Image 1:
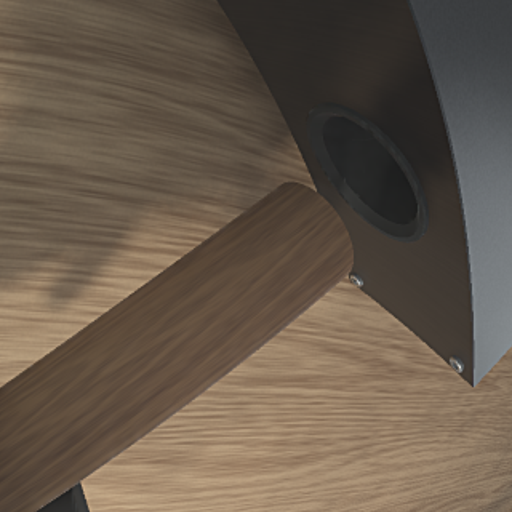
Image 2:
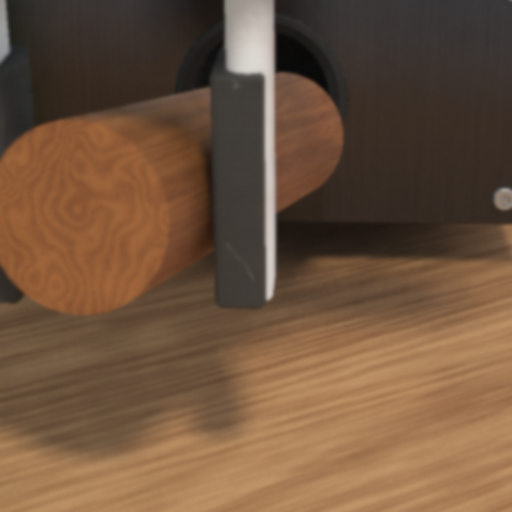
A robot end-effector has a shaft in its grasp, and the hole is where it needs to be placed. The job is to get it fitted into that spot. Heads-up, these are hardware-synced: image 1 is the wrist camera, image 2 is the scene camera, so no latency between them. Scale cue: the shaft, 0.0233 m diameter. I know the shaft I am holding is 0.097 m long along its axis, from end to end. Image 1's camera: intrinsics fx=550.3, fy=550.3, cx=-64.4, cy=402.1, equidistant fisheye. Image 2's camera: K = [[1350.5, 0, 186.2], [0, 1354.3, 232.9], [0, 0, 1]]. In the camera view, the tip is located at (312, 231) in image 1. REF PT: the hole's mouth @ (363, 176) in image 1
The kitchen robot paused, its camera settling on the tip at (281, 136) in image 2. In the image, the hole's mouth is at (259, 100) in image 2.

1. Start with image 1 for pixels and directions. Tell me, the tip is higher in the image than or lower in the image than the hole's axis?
lower
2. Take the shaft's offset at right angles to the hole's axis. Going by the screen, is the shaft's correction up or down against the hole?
The correction is up on the screen.
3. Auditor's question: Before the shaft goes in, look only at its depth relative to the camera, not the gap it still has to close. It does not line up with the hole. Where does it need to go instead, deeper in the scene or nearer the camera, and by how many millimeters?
Nearer the camera, 5.9 mm
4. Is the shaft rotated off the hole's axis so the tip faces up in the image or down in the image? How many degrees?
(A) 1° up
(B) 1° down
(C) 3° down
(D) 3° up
C
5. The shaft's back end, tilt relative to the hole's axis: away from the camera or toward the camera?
toward
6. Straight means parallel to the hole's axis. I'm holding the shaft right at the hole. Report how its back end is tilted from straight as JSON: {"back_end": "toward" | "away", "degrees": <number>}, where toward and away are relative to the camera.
{"back_end": "toward", "degrees": 14}
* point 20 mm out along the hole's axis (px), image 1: (302, 233)
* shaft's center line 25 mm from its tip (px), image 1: (231, 294)
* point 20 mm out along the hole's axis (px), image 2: (252, 123)
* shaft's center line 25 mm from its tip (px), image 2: (244, 151)
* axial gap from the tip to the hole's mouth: 15.8 mm
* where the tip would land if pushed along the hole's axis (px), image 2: (285, 117)
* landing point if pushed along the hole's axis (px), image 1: (358, 188)
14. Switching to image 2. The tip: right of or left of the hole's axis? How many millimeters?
5.0 mm right
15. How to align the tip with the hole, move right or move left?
left
